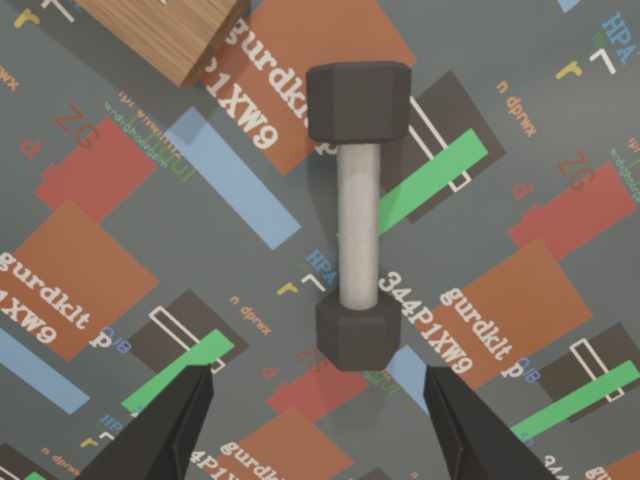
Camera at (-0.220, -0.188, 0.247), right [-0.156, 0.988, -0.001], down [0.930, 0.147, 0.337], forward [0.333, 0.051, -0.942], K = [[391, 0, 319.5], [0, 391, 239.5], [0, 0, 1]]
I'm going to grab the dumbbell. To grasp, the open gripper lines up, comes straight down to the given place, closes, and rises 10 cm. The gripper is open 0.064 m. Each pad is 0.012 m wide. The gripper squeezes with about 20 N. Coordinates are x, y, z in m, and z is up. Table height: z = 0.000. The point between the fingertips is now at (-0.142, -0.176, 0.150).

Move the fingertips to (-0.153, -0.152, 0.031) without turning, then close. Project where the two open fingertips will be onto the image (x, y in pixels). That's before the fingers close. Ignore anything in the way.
(307, 231) and (417, 232)

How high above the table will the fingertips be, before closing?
0.031 m

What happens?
It slips out of the fingers as they lift.

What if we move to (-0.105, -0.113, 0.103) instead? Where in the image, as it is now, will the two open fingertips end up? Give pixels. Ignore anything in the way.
(373, 393) and (513, 394)

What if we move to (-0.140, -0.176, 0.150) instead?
(212, 382) and (422, 384)

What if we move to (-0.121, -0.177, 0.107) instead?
(233, 349) and (385, 350)

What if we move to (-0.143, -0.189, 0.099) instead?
(214, 291) and (365, 292)
